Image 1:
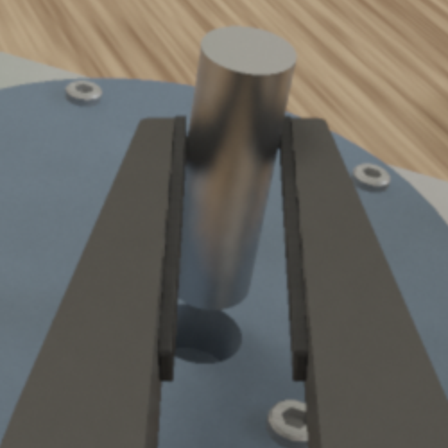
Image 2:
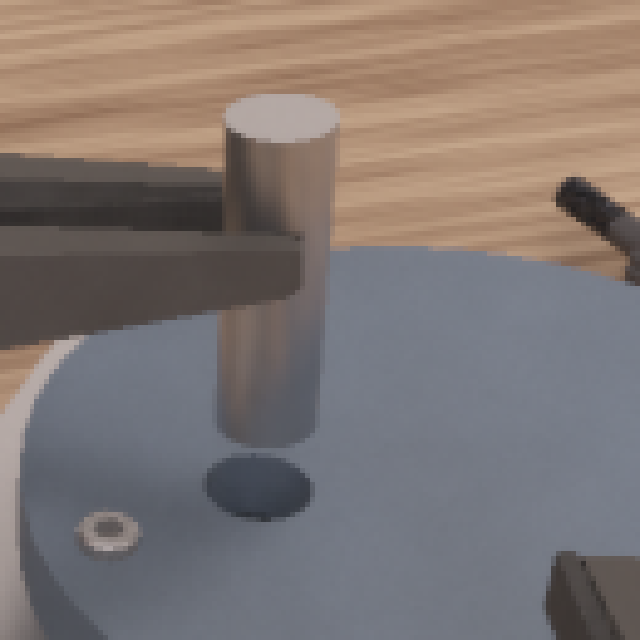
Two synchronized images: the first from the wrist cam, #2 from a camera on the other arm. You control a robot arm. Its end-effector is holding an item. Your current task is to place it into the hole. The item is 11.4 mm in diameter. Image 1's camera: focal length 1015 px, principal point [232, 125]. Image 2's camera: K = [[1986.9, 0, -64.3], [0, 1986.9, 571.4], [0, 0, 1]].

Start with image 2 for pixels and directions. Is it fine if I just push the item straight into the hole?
No. Tilt the item's rear end 3 degrees right, pivoting on its bottom. Then push it straight in.
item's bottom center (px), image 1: [208, 280]
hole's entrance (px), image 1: [198, 332]
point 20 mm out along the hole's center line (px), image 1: [221, 217]
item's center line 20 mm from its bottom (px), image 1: [229, 162]
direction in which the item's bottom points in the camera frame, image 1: [-0.14, 0.83, 0.54]
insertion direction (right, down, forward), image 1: [-0.17, 0.85, 0.49]
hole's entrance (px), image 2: [258, 486]
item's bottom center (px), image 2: [265, 419]
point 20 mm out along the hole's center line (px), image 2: [275, 339]
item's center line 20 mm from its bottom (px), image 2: [274, 260]
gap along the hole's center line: 9.4 mm
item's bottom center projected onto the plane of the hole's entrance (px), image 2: [257, 486]
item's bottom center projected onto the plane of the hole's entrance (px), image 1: [198, 332]
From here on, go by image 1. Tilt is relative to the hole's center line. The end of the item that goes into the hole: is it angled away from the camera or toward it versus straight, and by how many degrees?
Away from the camera, 3°
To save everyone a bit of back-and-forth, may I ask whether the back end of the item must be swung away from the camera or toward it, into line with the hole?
Away
